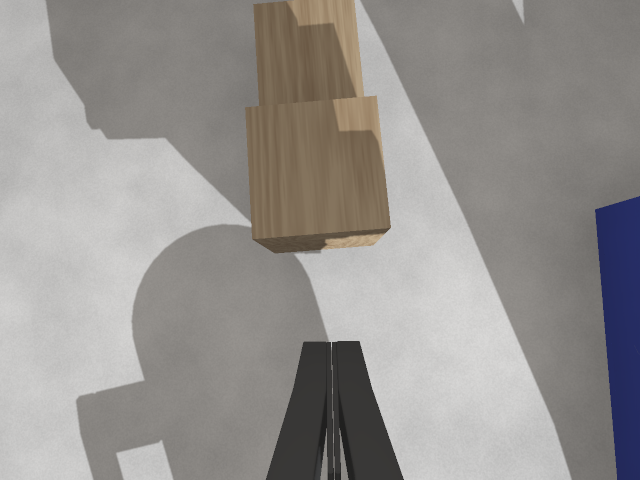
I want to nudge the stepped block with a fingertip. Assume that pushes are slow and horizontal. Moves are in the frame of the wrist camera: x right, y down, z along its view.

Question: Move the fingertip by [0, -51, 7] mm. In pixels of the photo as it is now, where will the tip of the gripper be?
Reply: [330, 203]

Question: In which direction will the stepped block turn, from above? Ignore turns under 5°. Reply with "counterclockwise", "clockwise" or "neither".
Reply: neither
